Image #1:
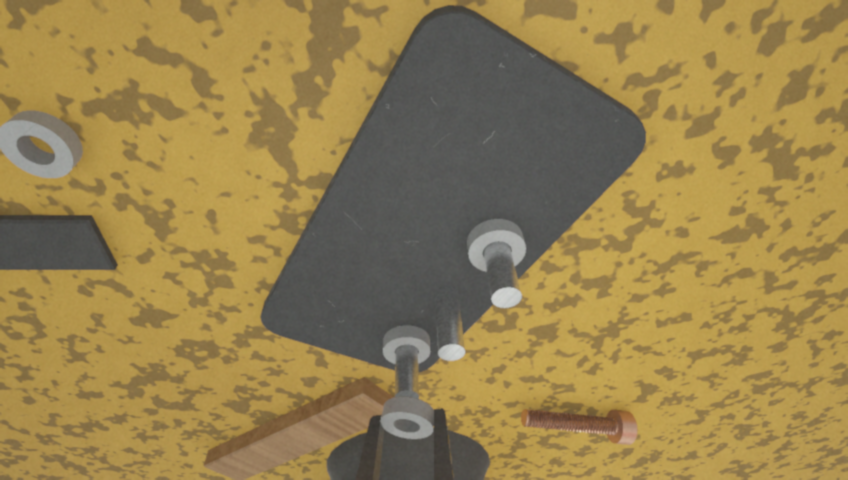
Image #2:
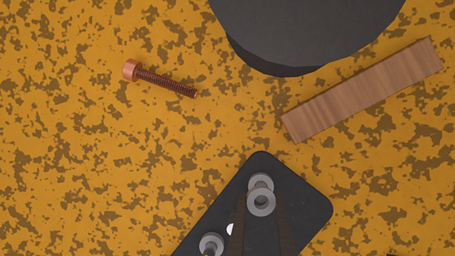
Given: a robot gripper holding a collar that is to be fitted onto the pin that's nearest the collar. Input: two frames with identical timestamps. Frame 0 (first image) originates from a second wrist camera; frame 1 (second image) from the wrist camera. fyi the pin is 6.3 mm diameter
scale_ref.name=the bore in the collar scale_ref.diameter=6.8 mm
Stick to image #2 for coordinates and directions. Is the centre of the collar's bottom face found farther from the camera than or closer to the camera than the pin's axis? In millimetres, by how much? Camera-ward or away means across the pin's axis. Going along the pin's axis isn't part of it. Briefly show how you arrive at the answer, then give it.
Image #2: leading end at (259, 198), pin at (261, 196)
Image #1: leading end at (409, 409), pin at (406, 397)
Let g be the gap along the axis, d the offset away from image #2's camera, and s the offset to the right in image #2
s ≈ -0.6 mm
In image #2 it looks 1.1 mm out along the axis: 0.34 g + 0.94 d + 0.01 s = 1.1
In image #1 it looks 3.1 mm out along the axis: 0.86 g - 0.51 d + 0.09 s = 3.1
Solving: g = 3.6 mm, d = -0.1 mm
=> Closer, 0.1 mm
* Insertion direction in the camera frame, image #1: [-0.03, -0.66, 0.75]
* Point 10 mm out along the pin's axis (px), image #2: (261, 204)
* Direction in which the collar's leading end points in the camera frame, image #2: [-0.07, -0.12, 0.99]
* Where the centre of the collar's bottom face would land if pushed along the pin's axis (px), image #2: (259, 196)
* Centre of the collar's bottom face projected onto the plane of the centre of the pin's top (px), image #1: (409, 397)

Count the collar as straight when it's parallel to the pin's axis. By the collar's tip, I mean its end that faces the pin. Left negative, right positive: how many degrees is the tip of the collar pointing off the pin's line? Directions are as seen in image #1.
10°

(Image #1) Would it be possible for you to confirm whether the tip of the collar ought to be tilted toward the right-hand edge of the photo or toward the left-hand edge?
It ought to be tilted toward the left-hand edge.
